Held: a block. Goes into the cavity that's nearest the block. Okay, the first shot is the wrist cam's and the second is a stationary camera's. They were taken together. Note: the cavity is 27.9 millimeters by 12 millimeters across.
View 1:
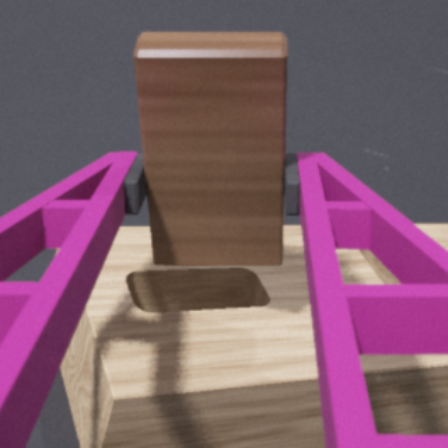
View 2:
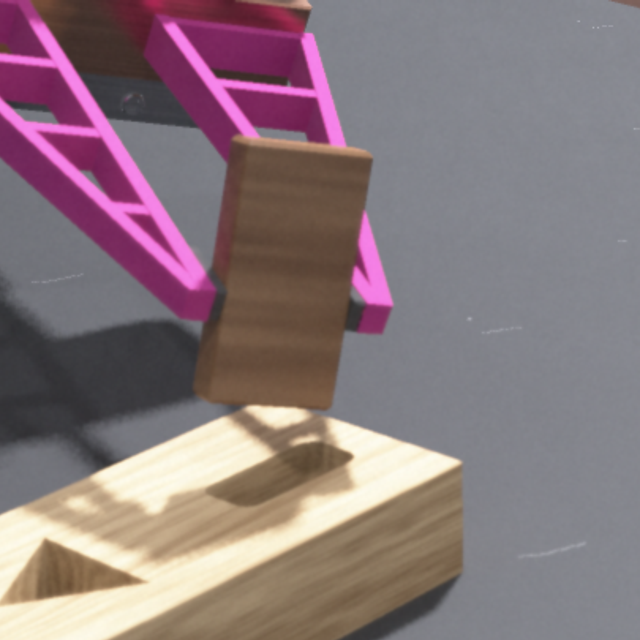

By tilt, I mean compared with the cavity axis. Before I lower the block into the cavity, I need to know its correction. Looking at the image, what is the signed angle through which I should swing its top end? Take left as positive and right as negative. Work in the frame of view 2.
11°
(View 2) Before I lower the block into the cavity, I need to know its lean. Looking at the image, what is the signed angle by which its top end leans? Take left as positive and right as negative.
-11°
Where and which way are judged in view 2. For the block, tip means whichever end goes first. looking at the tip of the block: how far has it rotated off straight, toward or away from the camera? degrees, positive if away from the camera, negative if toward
-12°
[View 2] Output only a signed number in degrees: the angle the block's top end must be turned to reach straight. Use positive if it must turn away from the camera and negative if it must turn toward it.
-12
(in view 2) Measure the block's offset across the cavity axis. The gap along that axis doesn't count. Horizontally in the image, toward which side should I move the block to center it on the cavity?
The right.
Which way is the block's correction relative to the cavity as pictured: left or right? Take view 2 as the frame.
Right
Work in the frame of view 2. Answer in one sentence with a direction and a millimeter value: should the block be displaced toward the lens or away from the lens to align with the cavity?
It should be displaced 3.3 mm toward the lens.
